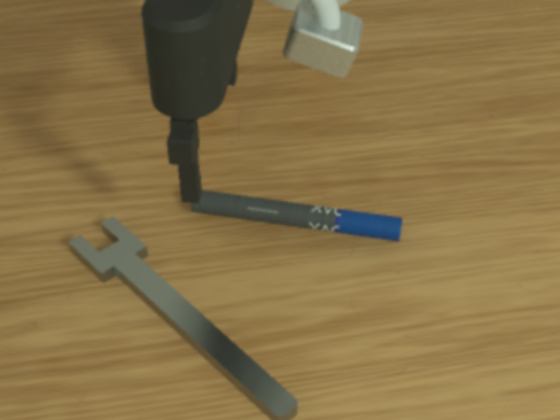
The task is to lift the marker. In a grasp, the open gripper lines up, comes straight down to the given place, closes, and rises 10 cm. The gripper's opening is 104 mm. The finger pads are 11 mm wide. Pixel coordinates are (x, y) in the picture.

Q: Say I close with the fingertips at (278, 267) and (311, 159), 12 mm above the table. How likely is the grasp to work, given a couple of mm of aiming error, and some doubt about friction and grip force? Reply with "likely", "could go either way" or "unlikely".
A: could go either way
